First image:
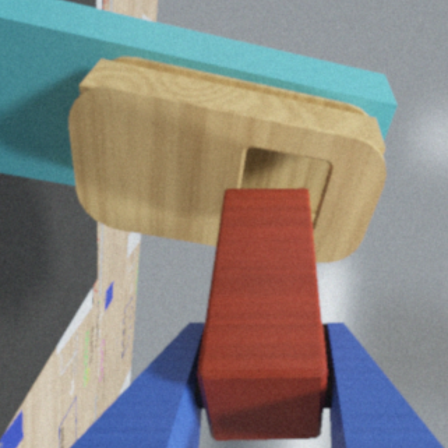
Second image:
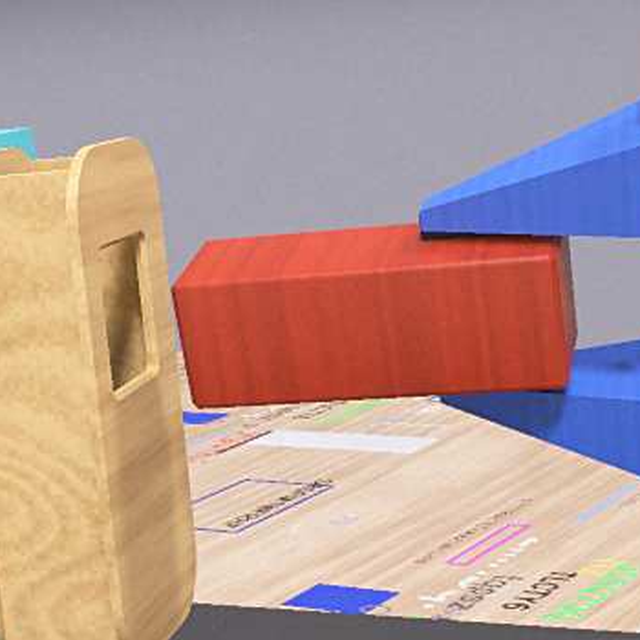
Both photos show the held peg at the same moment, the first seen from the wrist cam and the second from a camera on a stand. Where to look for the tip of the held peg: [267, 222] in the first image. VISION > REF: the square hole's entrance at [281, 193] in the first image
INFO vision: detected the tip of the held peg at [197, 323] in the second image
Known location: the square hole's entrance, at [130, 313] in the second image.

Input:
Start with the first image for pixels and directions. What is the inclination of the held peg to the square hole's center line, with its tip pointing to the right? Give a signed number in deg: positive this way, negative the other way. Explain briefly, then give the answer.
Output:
Tip at [267, 222]
50 mm back along its center line: [265, 337]
If it were straight, that would be at [262, 338]
The difference has a component of 3.6 px to the right
At about 4.04 px/mm, that's 3.6 / 4.04 = 0.9 mm
Its rear end leans asin(0.9 / 50) = 1° that way, so its tip points to the left
Answer: -1
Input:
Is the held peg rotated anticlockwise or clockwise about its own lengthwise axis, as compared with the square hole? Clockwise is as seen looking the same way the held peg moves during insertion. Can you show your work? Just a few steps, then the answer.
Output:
Across its tip, its midline runs from [231, 222] to [304, 221]
Matched to the square hole, that would run from [231, 216] to [303, 228]
So it's rolled about 12° anticlockwise
Answer: anticlockwise
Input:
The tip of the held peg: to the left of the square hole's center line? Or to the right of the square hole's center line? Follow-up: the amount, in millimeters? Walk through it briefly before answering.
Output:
Tip at [267, 222], square hole at [281, 193]
Gap along the axis ≈ 12.0 mm
Pushed straight in, it lands at [268, 202]
Its miss has a component of 12.2 px to the left
Scale that way ≈ 2.96 px/mm
Offset = 12.2 / 2.96 = 4.1 mm
Answer: 4.1 mm left
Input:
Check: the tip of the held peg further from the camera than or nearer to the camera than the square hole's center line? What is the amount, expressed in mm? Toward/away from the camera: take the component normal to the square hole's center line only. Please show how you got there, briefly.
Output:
The first image: tip at [267, 222], square hole at [281, 193]
The second image: tip at [197, 323], square hole at [130, 313]
Let g be the gap along the axis, d the offset away from the first image's camera, and s the offset to the right in the first image
s ≈ -4.1 mm
In the first image it looks 9.2 mm out along the axis: 0.52 g + 0.86 d + 0.02 s = 9.2
In the second image it looks 12.9 mm out along the axis: 0.95 g + 0.3 d - 0.1 s = 12.9
Solving: g = 12.0 mm, d = 3.5 mm
Answer: 3.5 mm further
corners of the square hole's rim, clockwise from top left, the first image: [246, 147], [331, 163], [311, 232], [235, 219]
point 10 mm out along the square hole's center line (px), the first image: [281, 209]
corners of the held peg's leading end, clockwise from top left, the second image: [202, 246], [221, 356], [192, 403], [170, 288]
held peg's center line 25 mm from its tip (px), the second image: [322, 315]
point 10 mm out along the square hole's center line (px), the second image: [179, 310]
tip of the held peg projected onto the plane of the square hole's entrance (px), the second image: [138, 327]
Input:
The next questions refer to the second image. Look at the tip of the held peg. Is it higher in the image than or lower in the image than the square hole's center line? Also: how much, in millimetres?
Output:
2.8 mm lower
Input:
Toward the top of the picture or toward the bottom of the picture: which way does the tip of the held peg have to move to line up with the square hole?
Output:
up
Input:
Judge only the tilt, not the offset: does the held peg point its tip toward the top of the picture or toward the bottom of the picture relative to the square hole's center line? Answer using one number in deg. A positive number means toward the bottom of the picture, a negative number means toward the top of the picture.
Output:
+1
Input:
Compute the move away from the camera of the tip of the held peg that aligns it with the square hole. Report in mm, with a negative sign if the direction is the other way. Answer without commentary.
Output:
-4.7
